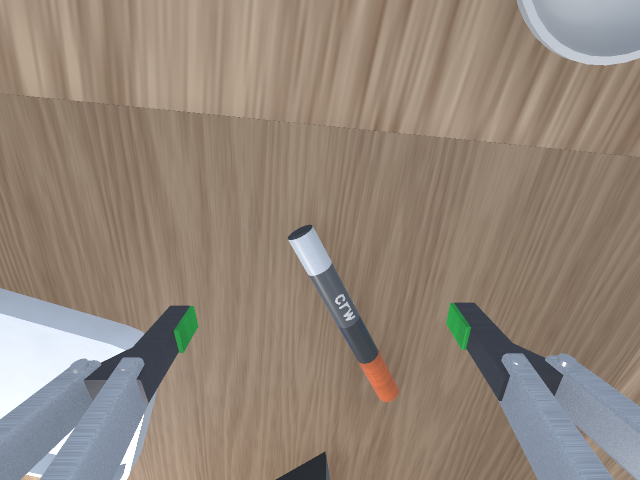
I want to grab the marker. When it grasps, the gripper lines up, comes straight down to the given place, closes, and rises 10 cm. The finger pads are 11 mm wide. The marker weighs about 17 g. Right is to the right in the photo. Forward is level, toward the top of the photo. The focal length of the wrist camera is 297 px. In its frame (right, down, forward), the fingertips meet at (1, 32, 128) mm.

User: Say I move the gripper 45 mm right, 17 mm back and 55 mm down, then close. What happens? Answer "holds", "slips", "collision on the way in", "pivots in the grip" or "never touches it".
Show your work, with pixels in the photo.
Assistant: Open fingertips: (306, 283) and (480, 281)
Their height above the table: 5 mm
Way in: clear.
The fingers overlap it by 11 mm from their tips.
Width at the pads: 15 mm
Once gripped, the pads press on it head-on.
Weight: about 17 g
Center of mass: (349, 322), 31 mm horizontally from the middle of where it's gripped
The pads can hold that.
Answer: holds

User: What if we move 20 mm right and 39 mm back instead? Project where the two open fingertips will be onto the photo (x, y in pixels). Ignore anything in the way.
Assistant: (250, 381) and (474, 379)
